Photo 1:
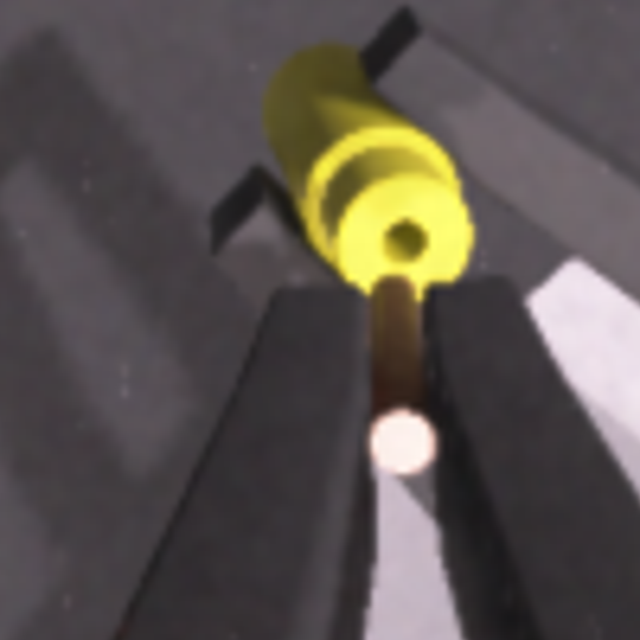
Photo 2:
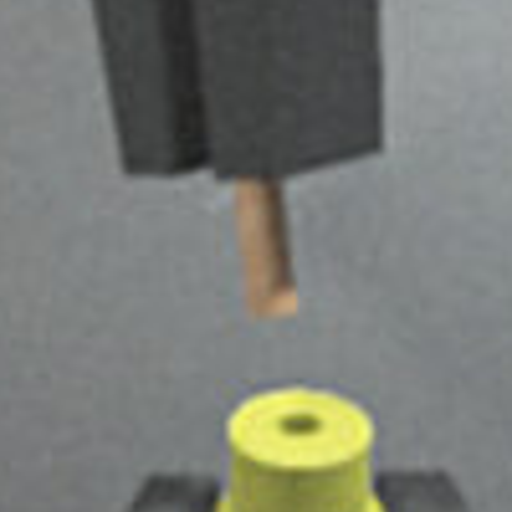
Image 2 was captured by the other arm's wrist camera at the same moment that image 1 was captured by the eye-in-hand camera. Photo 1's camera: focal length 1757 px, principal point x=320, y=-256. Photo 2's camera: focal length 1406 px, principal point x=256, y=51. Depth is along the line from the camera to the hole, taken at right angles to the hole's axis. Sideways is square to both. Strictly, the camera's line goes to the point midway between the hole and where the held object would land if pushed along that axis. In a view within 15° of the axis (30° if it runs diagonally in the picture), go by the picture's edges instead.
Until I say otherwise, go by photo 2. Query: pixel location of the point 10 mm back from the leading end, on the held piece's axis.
x=262, y=215

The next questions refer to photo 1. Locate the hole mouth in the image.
x=404, y=242

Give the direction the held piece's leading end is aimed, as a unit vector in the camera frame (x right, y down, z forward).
[0.02, -0.09, 1.00]

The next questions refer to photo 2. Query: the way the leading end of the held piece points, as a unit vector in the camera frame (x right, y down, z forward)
[0.11, 0.99, 0.07]

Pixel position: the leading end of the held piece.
x=272, y=310

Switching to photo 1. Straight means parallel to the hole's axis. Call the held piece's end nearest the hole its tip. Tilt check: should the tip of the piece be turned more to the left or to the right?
left

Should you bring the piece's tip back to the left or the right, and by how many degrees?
The left, 9°

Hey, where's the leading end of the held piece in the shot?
x=394, y=296

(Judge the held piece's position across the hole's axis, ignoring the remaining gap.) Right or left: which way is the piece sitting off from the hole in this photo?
left

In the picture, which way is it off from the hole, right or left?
left

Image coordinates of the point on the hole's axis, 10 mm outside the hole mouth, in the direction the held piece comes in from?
x=428, y=284

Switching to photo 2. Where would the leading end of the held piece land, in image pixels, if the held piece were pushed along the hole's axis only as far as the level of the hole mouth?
x=272, y=411

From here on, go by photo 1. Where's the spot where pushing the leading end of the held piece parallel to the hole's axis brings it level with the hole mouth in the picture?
x=368, y=247

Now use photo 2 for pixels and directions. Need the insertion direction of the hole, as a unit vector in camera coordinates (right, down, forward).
[0.00, 0.97, 0.25]

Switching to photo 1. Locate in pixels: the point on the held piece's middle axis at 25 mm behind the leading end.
x=400, y=416

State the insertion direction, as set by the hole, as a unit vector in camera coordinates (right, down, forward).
[-0.19, -0.14, 0.97]

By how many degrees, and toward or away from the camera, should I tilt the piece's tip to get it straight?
8 degrees, toward the camera.

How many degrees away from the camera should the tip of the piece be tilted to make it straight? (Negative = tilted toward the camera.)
-8°

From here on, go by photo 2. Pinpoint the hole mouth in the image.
x=299, y=424
